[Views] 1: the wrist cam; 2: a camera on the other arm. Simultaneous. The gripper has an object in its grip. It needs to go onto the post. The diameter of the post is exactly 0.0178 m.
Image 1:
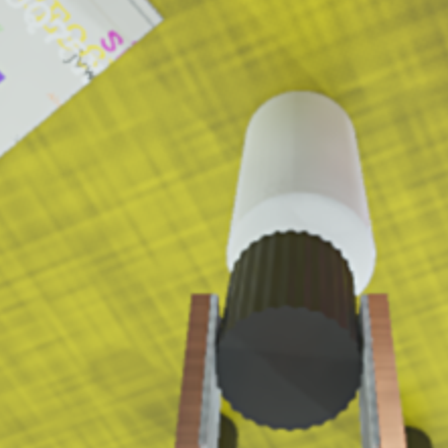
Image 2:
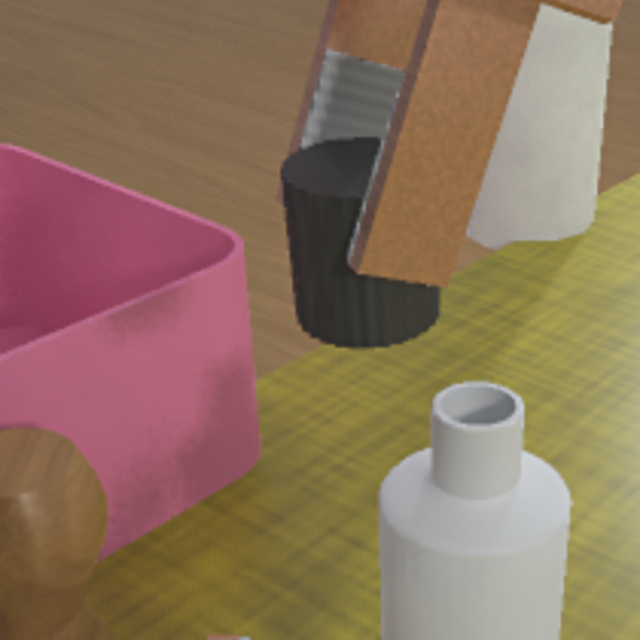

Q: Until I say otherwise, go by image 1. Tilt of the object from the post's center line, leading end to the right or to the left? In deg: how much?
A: Right, 1°
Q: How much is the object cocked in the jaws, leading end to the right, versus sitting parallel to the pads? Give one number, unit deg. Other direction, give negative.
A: 2
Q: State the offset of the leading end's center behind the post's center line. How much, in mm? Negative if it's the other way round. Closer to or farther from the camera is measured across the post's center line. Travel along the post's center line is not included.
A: -23
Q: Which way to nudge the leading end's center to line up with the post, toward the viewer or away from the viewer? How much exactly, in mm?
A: Away, 23 mm
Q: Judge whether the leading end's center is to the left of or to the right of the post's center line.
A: Left
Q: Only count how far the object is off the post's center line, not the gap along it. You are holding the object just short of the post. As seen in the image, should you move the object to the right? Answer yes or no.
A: Yes
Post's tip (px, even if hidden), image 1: x=301, y=306
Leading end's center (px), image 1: x=292, y=285
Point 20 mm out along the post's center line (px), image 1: x=301, y=362
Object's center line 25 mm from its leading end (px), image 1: x=288, y=366
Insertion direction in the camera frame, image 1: [0.01, -0.41, 0.91]
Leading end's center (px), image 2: x=368, y=312
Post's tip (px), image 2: x=478, y=404
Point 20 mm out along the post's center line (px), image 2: x=481, y=311
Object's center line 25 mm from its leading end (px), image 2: x=359, y=172
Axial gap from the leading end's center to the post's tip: 26 mm
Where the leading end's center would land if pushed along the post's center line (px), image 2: x=371, y=440
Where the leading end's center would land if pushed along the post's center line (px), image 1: x=292, y=219
